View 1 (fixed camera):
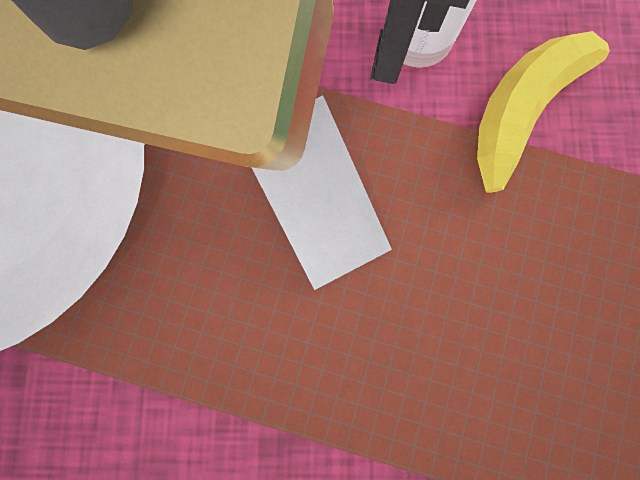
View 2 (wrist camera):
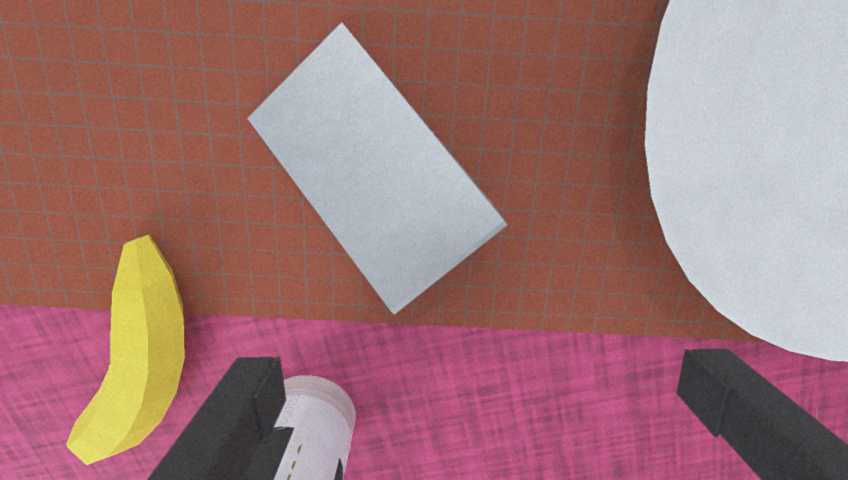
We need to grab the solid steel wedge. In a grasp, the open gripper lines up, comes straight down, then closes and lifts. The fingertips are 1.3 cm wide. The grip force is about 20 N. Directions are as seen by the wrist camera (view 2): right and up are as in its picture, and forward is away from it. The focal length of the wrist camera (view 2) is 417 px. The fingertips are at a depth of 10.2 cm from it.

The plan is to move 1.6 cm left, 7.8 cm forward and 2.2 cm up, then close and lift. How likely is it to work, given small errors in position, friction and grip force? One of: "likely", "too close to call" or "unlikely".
unlikely

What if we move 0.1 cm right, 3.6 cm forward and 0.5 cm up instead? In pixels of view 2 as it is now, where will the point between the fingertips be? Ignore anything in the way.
[470, 325]

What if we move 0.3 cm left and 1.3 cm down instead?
[468, 426]
